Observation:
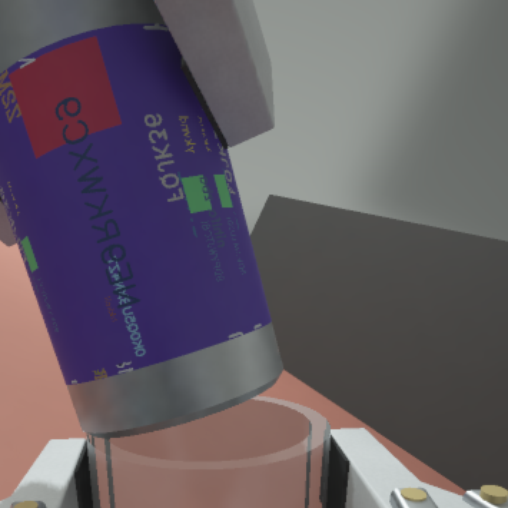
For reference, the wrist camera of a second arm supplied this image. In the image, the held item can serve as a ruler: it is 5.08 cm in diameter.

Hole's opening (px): (206, 423)
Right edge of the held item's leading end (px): (275, 376)
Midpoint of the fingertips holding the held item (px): (125, 163)
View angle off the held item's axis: 80°
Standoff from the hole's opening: 7 mm
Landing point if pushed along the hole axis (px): (184, 429)

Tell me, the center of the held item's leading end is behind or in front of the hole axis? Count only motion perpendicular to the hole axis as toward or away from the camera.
In front

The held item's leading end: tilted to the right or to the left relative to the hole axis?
Right

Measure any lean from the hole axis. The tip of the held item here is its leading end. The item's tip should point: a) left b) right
a

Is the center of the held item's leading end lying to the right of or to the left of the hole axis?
Left

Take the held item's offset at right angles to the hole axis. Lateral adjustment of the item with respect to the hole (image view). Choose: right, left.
Right

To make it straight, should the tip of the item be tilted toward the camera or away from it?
The tip should be tilted 5° away from the camera.
